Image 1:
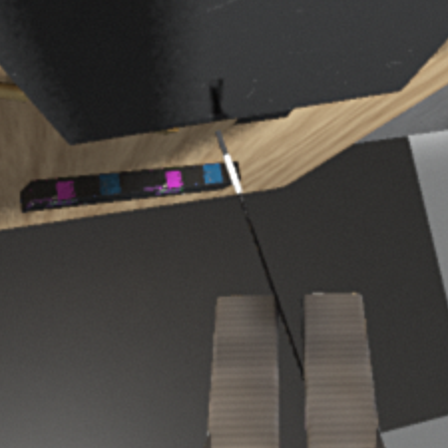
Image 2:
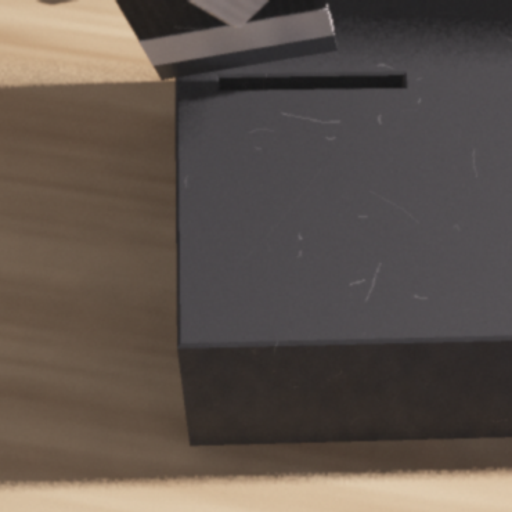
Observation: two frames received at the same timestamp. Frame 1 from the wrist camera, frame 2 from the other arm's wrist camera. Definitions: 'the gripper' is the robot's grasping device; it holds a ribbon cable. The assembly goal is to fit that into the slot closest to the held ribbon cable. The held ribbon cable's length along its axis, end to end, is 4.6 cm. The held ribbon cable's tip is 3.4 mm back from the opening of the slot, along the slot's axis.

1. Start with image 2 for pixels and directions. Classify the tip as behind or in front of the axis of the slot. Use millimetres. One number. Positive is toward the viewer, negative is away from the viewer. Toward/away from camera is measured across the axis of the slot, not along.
0
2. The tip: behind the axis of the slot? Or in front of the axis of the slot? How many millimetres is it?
0 mm
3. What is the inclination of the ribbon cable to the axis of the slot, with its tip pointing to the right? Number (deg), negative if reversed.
10
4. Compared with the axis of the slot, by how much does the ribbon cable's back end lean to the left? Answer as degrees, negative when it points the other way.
10
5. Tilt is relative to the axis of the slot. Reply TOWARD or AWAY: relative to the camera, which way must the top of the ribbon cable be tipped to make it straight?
AWAY
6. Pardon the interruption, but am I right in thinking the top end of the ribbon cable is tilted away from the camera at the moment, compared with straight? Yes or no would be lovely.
No
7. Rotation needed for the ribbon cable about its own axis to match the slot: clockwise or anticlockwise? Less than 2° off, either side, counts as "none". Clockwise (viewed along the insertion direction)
clockwise
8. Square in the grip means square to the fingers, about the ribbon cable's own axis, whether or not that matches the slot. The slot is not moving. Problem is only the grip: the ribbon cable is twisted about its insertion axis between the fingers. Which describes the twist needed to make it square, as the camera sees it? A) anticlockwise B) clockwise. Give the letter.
A
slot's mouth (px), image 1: (215, 99)
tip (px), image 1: (217, 130)
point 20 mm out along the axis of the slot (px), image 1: (237, 225)
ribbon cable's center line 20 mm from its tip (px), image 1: (257, 245)
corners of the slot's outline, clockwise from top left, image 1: (209, 80), (223, 78), (221, 114), (209, 116)
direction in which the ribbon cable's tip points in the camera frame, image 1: [-0.34, -0.94, 0.07]
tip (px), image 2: (248, 62)
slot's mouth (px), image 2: (312, 81)
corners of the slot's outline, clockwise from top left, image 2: (218, 75), (404, 73), (405, 86), (219, 89)
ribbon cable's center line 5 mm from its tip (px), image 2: (240, 43)
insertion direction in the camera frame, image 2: [-0.03, 0.35, 0.93]
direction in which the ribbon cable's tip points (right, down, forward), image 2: [0.16, 0.17, 0.97]
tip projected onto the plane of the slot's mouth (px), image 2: (248, 80)
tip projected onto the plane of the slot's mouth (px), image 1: (213, 111)
